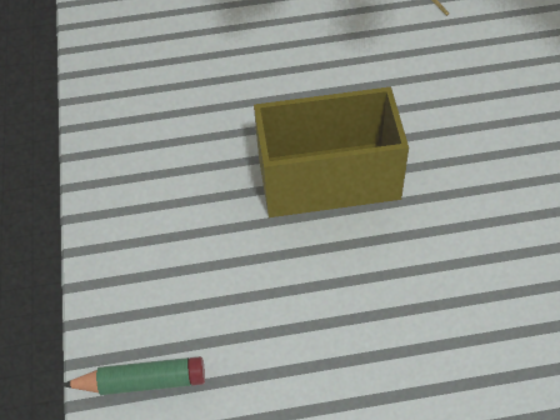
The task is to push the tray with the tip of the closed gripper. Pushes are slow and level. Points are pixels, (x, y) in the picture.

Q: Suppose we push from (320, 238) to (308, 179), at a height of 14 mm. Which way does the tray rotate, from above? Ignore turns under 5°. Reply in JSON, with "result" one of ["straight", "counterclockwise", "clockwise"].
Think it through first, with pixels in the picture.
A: In the picture, it goes mostly up.
The center of mass is at (329, 157). Projected to the push's height, it's at (328, 165).
The push's line passes left of the center of mass.
Pushing up, left of the center of mass, turns it clockwise.
Answer: {"result": "clockwise"}
